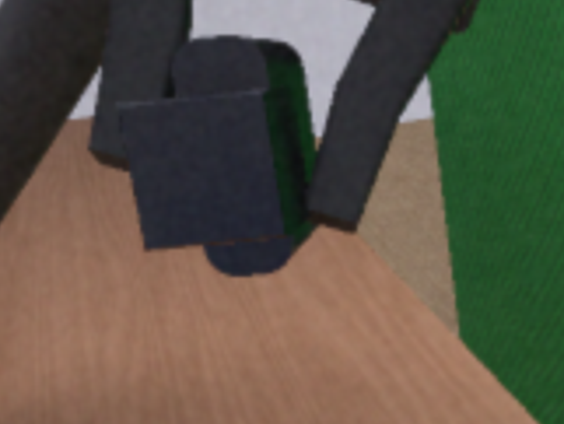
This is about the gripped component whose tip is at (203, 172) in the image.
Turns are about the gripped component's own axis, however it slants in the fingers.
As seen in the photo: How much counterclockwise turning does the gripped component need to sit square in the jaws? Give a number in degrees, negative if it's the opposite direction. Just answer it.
-23

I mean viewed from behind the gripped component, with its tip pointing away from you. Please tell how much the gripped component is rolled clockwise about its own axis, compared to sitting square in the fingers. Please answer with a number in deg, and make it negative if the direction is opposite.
23

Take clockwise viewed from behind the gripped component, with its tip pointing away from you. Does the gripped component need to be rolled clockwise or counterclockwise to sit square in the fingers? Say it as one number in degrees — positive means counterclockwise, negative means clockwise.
23
